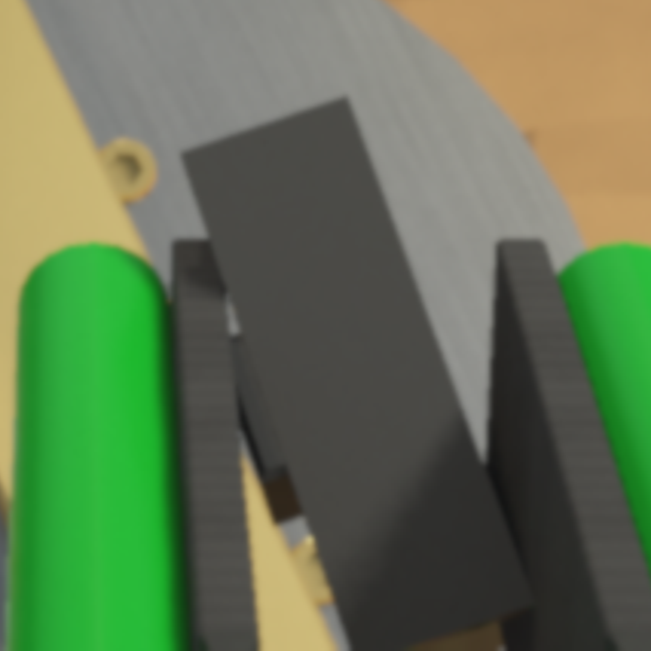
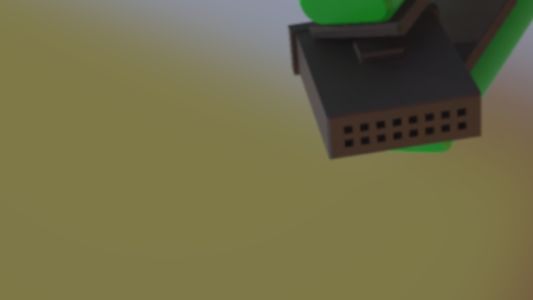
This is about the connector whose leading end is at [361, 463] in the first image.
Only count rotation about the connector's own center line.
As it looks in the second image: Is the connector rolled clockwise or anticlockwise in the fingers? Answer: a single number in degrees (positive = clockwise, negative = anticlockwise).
18

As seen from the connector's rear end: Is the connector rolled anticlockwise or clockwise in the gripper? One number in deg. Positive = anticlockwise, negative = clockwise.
18

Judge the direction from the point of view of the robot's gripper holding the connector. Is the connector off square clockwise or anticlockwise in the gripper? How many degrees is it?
Anticlockwise, 18°
